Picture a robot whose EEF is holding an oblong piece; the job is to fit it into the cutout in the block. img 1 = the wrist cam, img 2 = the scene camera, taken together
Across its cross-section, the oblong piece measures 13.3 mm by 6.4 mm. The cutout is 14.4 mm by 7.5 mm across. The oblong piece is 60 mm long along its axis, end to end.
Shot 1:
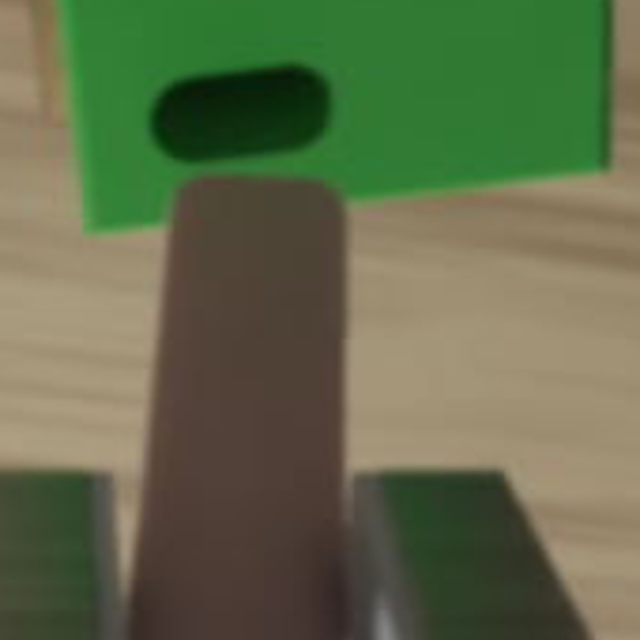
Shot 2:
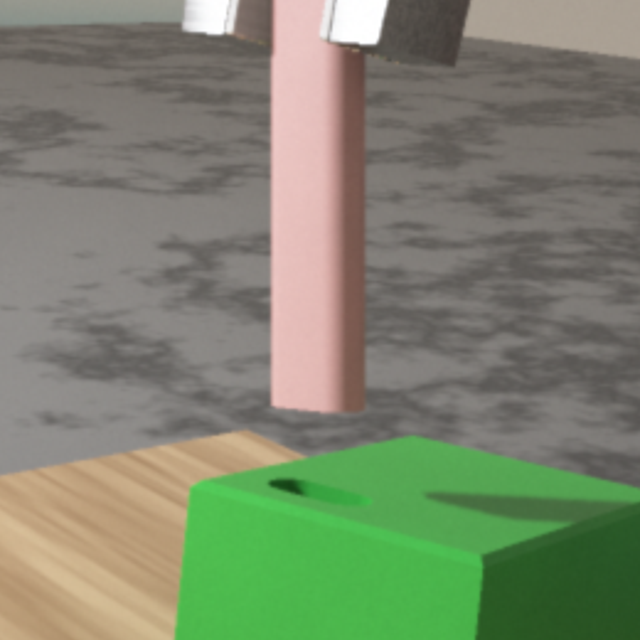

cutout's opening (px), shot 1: (241, 114)
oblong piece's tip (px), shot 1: (257, 213)
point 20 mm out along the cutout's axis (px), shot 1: (267, 245)
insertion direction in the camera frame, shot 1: [-0.01, -0.62, 0.78]
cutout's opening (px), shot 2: (319, 492)
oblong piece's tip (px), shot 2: (318, 407)
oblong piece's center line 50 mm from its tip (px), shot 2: (317, 6)
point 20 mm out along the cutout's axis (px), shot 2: (336, 335)
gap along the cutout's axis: 11.1 mm
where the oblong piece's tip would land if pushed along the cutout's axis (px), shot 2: (308, 494)
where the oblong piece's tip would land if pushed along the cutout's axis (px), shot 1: (243, 142)
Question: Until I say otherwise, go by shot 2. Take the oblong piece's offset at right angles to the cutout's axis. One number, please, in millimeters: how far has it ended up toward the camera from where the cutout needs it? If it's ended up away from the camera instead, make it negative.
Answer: +2.0 mm
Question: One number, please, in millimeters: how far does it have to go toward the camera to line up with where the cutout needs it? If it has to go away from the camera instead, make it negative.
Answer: -2.0 mm
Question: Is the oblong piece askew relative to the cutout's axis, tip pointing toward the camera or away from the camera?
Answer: toward
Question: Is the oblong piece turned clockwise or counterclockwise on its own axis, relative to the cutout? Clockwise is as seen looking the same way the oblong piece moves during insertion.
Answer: clockwise
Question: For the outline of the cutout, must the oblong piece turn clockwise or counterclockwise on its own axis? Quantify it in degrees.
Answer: counterclockwise, 8°
